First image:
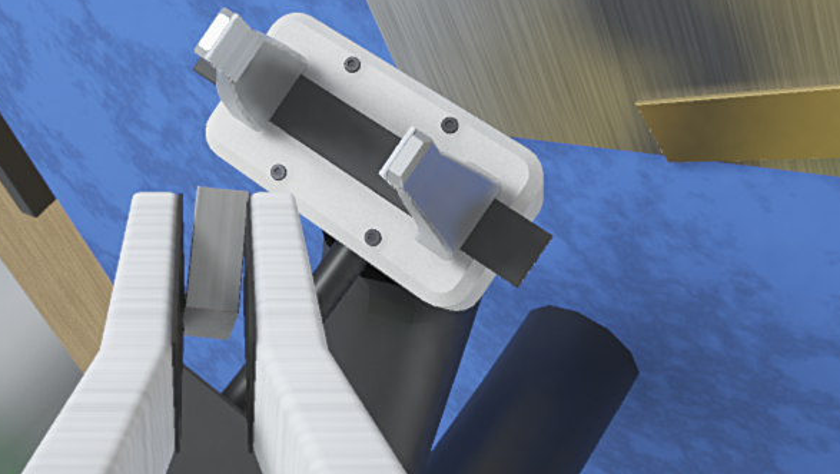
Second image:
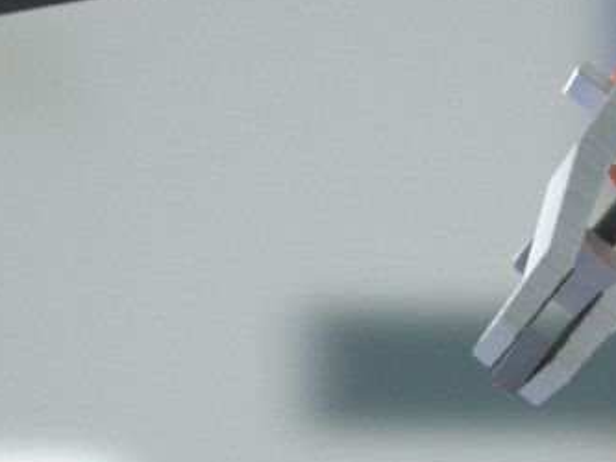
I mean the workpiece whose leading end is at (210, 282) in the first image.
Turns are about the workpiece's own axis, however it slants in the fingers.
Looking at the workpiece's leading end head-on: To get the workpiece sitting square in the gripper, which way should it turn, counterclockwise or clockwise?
clockwise
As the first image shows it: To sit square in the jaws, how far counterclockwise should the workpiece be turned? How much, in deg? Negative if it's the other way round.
5
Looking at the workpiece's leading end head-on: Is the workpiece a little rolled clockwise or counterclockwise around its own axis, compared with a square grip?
counterclockwise
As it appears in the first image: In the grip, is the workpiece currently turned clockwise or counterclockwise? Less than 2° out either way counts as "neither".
clockwise
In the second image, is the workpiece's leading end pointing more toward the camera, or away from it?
toward
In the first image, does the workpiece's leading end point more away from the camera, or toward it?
away
